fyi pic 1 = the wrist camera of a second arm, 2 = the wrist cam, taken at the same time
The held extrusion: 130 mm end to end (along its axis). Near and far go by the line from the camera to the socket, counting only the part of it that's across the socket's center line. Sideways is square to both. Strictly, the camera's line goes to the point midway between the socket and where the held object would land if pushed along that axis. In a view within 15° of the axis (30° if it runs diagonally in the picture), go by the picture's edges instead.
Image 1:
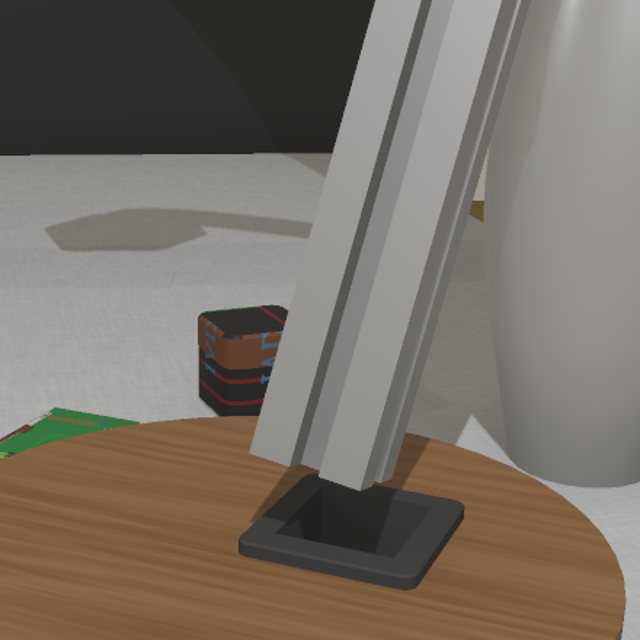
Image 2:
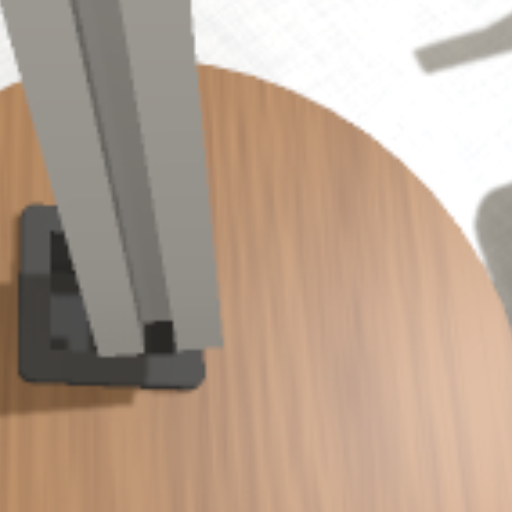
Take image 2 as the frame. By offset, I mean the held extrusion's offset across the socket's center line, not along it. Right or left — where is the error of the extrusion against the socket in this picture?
Right

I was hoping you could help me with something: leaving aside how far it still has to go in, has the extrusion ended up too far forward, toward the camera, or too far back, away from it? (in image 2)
forward

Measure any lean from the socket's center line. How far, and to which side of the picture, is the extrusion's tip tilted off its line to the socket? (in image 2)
19° to the right

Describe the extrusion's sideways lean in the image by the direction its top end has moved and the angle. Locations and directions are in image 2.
Left, 19°

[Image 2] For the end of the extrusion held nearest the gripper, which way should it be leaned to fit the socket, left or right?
right
